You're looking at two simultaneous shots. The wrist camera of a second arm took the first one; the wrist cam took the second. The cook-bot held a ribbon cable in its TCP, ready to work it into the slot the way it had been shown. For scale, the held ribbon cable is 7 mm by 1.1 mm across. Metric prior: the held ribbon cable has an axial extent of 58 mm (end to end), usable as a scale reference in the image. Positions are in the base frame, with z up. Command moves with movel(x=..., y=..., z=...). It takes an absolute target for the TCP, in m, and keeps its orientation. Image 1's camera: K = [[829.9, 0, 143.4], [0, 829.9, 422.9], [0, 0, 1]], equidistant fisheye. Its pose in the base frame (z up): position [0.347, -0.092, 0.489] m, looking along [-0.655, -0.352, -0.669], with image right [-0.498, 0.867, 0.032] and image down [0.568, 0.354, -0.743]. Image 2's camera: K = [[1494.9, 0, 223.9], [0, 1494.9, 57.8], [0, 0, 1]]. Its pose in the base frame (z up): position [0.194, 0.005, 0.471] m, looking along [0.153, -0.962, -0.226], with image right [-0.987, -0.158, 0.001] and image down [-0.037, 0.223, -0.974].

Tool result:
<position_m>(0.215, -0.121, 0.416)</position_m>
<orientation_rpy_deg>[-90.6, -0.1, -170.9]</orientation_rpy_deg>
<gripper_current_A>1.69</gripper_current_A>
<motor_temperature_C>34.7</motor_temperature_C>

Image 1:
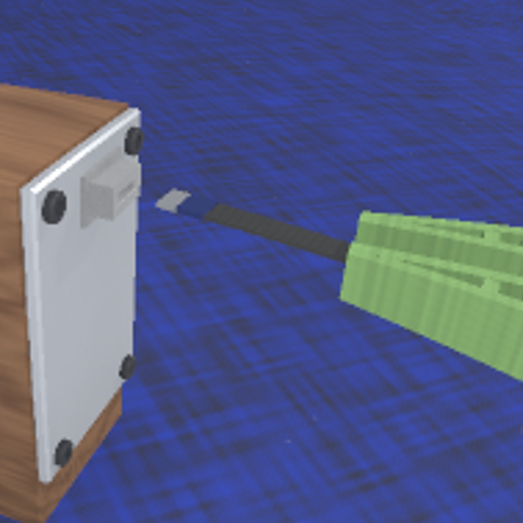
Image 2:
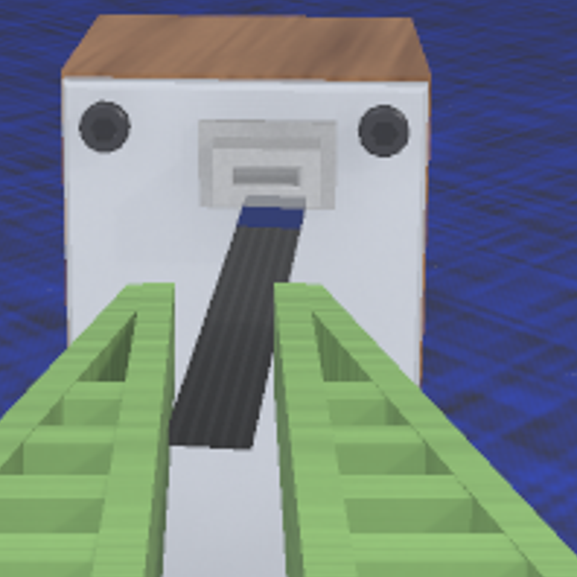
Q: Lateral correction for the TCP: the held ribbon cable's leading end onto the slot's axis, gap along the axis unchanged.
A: movel(x=0.216, y=-0.121, z=0.416)

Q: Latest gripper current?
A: 1.69 A
